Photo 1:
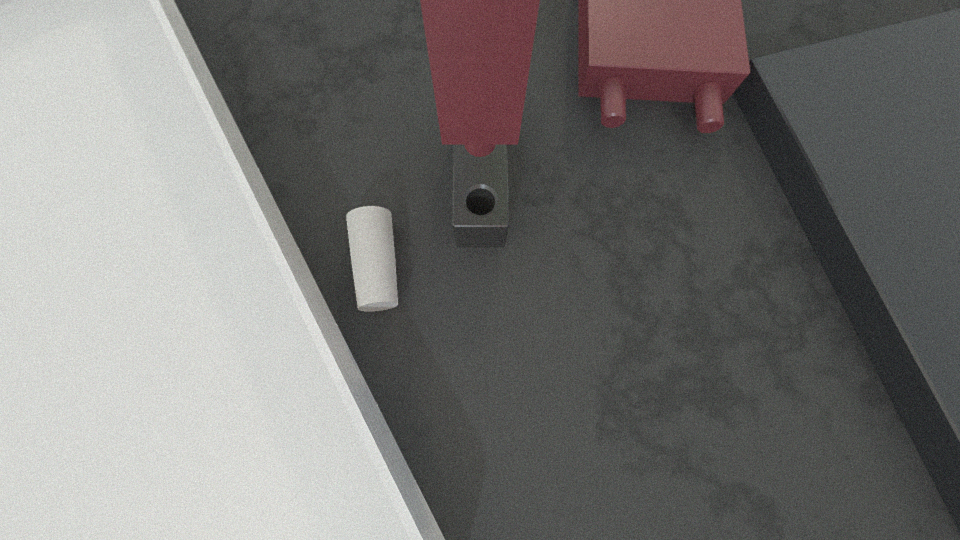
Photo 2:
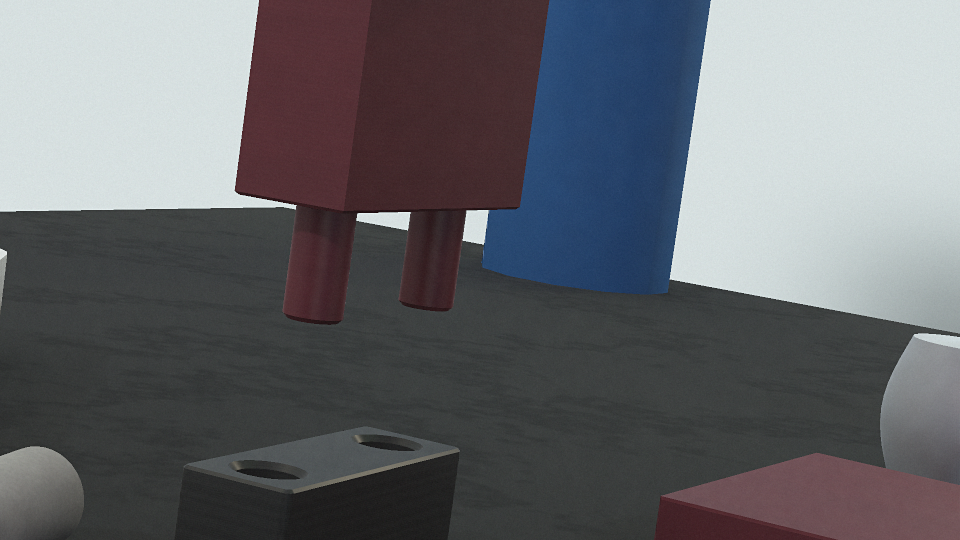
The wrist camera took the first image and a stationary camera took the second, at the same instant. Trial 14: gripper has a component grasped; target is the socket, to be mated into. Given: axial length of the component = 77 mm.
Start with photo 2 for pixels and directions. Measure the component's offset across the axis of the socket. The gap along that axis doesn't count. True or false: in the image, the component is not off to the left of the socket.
True

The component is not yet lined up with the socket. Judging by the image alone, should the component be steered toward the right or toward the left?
Toward the left

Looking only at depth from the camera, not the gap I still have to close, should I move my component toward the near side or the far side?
Toward the near side.

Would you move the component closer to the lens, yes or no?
Yes

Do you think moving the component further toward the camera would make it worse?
No
